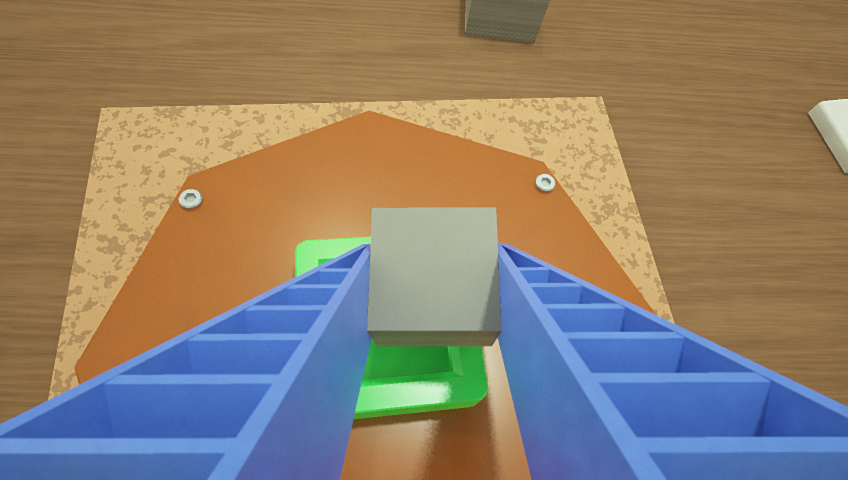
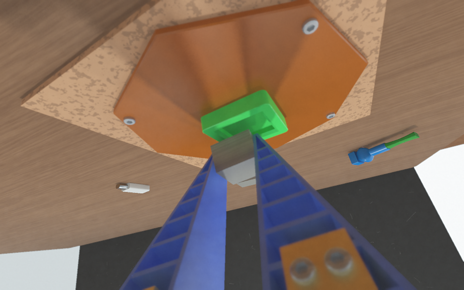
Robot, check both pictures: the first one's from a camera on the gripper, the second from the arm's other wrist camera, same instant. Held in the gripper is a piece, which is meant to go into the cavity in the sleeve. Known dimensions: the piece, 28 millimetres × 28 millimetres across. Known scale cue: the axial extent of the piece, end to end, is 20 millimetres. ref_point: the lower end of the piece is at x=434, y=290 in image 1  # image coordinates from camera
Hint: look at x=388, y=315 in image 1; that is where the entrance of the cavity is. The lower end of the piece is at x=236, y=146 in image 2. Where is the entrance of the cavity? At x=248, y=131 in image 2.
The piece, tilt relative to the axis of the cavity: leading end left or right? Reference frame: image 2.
left
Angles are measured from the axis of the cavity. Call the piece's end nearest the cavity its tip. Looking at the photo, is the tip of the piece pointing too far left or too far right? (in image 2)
It's pointing too far left.
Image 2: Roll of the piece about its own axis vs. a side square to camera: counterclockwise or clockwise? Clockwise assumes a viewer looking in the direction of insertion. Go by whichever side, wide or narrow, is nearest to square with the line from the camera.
counterclockwise
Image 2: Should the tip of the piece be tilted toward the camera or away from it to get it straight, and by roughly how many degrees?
Toward the camera, 7°
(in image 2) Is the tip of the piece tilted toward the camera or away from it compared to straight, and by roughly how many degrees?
Away from the camera, 7°
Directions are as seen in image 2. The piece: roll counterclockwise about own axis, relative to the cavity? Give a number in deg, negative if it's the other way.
-6
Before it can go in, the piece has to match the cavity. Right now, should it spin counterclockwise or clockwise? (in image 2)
counterclockwise
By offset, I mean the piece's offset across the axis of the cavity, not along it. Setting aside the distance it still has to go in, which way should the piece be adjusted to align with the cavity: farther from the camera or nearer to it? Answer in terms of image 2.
Nearer
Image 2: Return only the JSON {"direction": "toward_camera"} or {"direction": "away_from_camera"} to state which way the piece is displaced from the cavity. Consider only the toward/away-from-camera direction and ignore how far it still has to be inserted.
{"direction": "away_from_camera"}
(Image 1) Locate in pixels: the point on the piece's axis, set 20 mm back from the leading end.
x=434, y=267
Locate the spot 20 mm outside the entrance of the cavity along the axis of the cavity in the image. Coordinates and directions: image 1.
x=390, y=287
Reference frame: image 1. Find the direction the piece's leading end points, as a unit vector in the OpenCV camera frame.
[0.01, 0.33, 0.94]
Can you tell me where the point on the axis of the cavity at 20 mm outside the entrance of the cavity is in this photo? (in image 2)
x=254, y=158
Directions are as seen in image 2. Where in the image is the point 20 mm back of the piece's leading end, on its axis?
x=244, y=171
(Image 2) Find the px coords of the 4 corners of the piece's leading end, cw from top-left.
x=210, y=145, x=248, y=128, x=260, y=146, x=227, y=160
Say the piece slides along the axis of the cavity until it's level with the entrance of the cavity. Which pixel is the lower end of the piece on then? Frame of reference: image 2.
x=235, y=138
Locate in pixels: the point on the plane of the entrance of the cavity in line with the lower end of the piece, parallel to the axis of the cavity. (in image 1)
x=431, y=298
